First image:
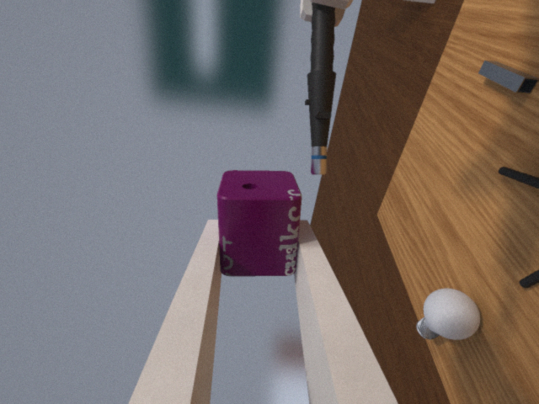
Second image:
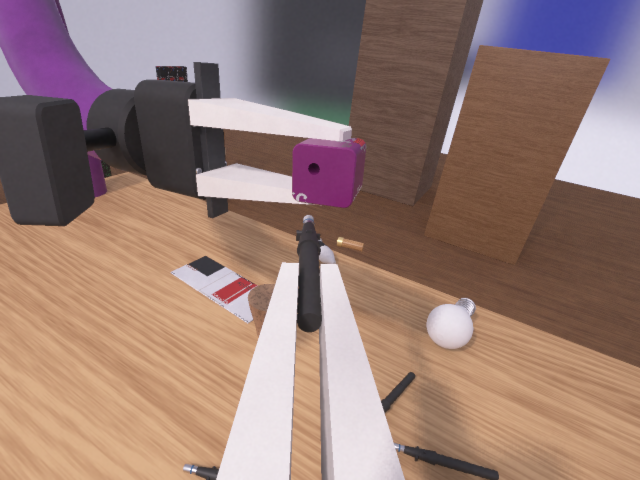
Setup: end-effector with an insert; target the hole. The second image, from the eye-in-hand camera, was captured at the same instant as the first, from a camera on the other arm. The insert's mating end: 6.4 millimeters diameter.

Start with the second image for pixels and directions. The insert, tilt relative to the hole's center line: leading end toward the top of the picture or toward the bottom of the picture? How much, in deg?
up, 1°
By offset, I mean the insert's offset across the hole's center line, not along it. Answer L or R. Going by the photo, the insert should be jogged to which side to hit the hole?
R
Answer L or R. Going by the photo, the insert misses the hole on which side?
L
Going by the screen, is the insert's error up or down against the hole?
The error is down on the screen.
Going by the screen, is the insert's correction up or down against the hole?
The correction is up on the screen.
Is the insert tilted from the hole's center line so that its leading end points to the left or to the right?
left
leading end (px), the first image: (318, 174)
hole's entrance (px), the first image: (250, 186)
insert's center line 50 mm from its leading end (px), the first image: (322, 47)
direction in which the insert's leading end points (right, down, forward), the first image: [-0.01, 0.99, 0.12]
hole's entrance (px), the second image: (313, 169)
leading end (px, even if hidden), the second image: (308, 219)
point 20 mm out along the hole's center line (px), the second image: (303, 177)
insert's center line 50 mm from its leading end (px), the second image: (308, 260)
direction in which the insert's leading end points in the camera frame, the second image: [-0.03, -0.44, 0.90]
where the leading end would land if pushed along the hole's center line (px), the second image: (311, 216)
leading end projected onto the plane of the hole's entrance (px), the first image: (317, 187)
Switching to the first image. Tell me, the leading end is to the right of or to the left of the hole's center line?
right
